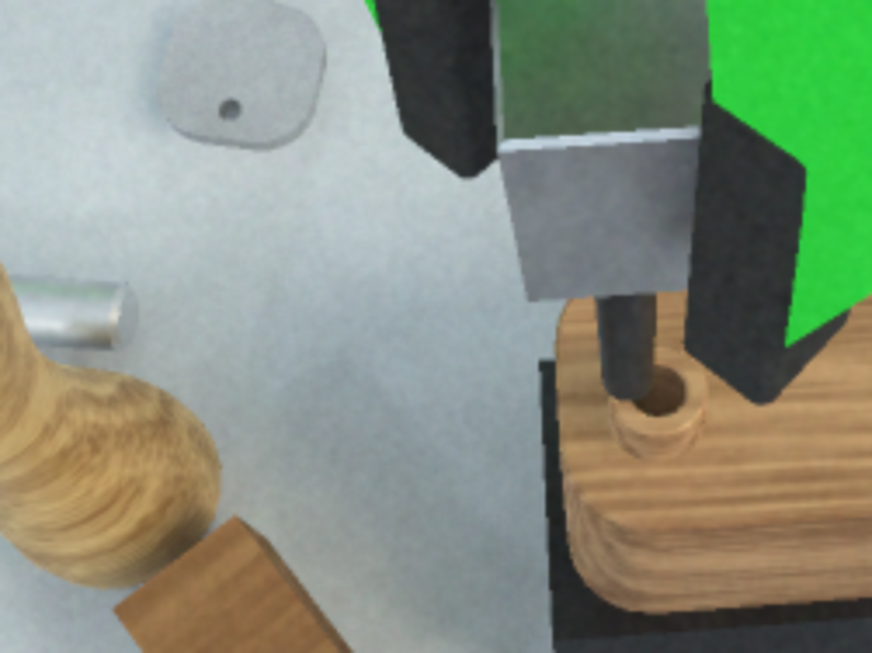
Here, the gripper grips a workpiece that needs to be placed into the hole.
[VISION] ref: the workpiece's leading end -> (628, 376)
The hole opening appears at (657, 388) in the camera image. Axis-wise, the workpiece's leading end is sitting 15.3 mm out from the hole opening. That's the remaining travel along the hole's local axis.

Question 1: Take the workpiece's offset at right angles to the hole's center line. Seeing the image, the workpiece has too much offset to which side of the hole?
The left
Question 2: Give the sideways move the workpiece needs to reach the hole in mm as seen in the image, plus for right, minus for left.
+3 mm
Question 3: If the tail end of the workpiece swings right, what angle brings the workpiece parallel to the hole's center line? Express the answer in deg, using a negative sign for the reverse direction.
0.7
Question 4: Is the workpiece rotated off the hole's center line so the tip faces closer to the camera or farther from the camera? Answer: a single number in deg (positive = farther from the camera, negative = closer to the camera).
7.7
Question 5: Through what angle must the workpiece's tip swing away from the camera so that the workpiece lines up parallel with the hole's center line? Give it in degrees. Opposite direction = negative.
-7.7
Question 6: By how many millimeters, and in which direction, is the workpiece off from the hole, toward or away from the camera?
6 mm toward the camera
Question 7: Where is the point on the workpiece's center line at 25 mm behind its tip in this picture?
(625, 286)
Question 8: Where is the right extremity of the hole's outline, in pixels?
(686, 389)
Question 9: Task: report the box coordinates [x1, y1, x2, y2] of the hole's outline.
[629, 363, 686, 414]
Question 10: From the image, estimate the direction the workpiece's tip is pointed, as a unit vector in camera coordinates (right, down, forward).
[0.00, 0.38, 0.93]
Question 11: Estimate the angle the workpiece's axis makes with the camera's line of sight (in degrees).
19.4
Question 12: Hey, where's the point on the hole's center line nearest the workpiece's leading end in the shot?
(660, 326)
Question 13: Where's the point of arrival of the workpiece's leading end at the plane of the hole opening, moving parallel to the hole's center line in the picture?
(627, 436)
